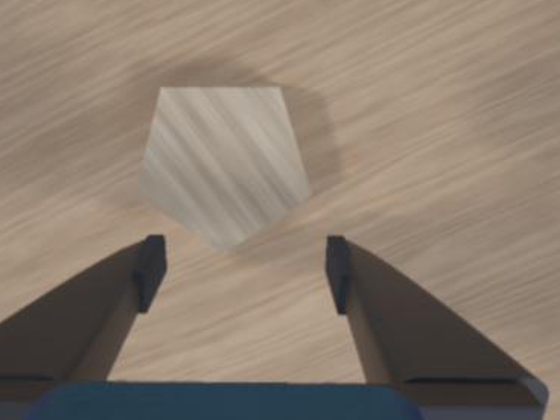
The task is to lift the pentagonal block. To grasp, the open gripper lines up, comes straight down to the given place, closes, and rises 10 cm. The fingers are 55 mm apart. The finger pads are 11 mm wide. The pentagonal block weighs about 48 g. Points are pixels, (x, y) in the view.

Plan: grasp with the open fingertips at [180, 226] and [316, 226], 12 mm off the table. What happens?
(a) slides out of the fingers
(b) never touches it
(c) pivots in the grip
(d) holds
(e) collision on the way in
a
